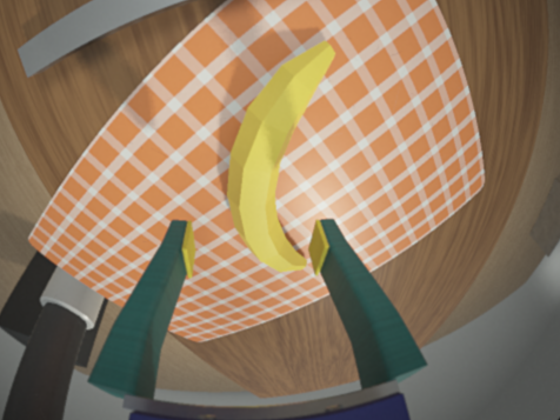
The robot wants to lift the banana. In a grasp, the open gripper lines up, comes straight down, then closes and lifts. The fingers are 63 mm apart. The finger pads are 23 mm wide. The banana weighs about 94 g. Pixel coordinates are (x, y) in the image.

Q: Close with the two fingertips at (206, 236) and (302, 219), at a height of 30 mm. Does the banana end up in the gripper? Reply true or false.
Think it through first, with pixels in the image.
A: Way in: clear.
Between the pads: nothing. They close 3 mm short of it.
Answer: false
